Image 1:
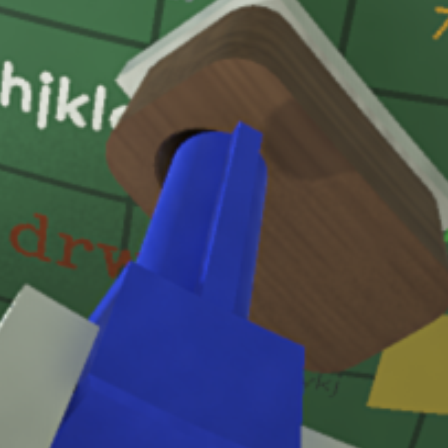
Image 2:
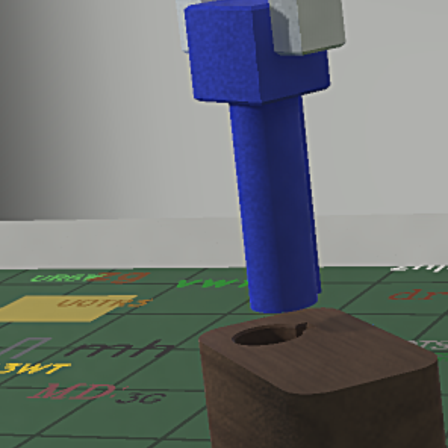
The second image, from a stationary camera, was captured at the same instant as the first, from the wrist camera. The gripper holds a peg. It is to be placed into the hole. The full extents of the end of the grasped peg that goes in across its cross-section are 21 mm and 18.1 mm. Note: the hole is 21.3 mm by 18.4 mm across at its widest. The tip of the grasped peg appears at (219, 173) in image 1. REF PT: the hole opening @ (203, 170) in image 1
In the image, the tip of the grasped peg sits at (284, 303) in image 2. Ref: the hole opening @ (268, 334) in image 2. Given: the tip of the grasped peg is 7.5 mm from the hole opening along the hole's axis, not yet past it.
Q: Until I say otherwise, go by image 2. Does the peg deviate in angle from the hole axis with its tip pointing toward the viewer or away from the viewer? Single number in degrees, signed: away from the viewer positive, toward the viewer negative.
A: 1

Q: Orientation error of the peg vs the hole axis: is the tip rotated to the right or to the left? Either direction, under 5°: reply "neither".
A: neither

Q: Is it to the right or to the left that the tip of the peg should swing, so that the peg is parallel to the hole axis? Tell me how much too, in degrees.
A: 0°

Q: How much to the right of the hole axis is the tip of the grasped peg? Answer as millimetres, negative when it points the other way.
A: 5.1

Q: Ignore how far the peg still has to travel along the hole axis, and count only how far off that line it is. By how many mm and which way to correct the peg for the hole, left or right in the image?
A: 5.1 mm left

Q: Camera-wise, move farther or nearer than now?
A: Nearer

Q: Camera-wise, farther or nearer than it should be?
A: Farther

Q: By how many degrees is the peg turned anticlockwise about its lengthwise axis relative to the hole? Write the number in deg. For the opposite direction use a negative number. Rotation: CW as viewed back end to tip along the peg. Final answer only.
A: 21

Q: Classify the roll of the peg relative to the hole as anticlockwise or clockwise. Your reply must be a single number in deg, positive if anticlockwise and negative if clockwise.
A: 21
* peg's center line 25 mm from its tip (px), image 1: (202, 241)
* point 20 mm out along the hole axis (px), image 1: (187, 219)
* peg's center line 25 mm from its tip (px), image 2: (275, 213)
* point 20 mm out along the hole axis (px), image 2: (260, 262)
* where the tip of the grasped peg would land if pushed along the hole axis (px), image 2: (287, 330)
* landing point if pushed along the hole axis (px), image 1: (224, 156)
